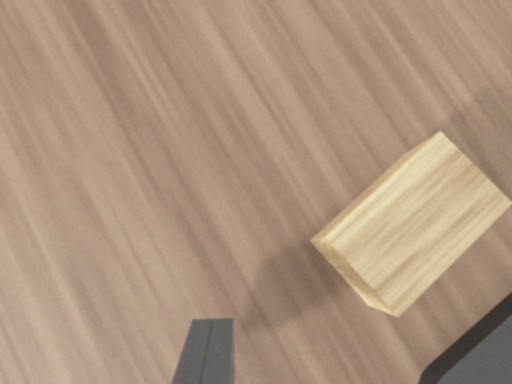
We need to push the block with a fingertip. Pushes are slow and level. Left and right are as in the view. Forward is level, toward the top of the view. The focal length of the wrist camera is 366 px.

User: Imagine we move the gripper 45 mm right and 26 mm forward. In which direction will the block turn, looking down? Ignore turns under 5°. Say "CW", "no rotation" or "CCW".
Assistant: no rotation

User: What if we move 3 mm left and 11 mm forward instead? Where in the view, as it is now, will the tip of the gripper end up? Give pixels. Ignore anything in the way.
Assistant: (205, 305)

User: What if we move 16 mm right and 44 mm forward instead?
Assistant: (270, 195)

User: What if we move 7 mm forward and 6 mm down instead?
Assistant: (216, 316)

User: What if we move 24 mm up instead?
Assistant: (204, 370)
